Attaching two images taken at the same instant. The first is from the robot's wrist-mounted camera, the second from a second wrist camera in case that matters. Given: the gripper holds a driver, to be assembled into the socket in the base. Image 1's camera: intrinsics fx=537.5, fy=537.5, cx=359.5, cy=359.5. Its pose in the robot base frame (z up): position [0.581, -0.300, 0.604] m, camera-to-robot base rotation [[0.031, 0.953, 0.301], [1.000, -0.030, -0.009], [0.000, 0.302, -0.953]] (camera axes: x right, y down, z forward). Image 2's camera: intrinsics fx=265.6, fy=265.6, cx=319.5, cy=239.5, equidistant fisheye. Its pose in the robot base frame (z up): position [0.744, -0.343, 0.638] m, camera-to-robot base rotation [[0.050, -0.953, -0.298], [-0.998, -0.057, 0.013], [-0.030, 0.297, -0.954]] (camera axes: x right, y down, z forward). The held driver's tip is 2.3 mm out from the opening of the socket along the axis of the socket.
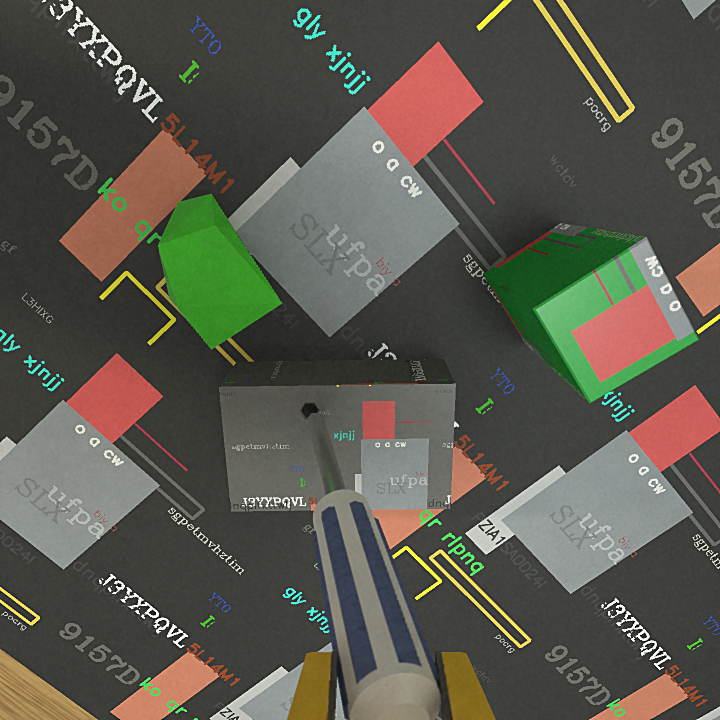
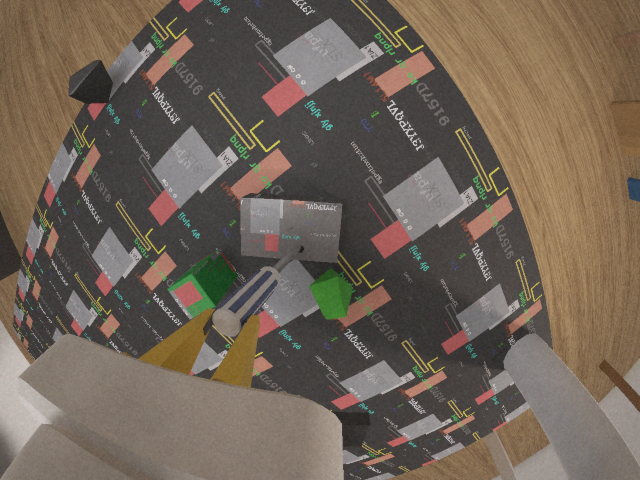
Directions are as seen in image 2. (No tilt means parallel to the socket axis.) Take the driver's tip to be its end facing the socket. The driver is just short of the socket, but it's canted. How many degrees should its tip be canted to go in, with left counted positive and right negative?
+10°
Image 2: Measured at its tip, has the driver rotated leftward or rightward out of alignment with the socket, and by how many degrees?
Rightward, 10°
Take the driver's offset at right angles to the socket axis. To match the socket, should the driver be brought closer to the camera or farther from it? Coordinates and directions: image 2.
Farther
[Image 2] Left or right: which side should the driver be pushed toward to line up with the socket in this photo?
right
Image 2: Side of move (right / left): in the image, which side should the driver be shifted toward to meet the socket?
Right
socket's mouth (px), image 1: (309, 411)
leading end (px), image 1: (315, 419)
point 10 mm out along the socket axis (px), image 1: (307, 421)
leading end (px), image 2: (297, 247)
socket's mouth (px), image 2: (300, 249)
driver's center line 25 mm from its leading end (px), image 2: (288, 256)
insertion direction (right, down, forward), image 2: [0.03, -0.30, 0.95]
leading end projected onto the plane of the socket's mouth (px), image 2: (298, 246)
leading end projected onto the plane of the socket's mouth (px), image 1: (315, 417)
